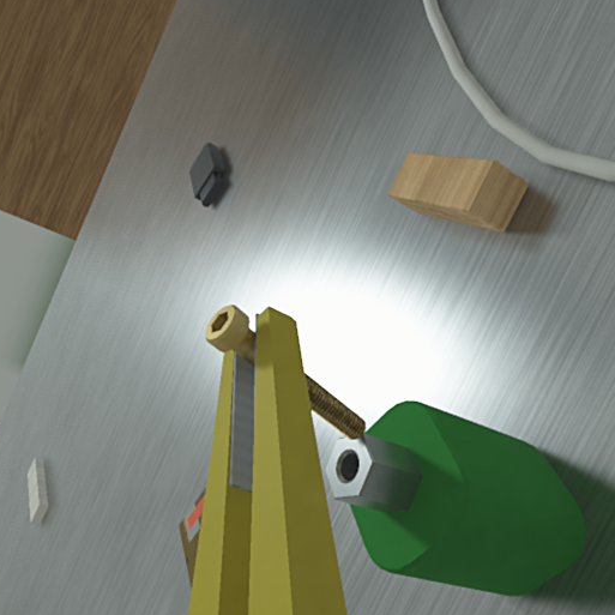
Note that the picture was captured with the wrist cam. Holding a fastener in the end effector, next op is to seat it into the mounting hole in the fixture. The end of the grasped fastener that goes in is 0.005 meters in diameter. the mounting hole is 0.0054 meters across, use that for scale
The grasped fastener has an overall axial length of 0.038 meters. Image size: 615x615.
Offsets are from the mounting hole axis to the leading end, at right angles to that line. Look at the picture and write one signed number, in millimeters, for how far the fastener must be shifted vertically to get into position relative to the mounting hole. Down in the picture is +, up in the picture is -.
+7 mm
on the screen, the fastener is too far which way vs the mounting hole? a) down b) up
b
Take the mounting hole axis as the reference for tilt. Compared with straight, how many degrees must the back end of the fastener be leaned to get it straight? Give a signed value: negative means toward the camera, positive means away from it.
+4°
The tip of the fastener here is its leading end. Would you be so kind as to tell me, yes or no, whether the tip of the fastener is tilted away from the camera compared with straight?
Yes
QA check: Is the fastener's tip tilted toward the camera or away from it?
The tip is tilted 4° away from the camera.
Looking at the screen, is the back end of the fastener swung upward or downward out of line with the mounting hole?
upward
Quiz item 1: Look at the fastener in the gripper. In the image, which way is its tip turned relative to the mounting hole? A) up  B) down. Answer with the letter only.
B
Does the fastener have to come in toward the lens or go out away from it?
out
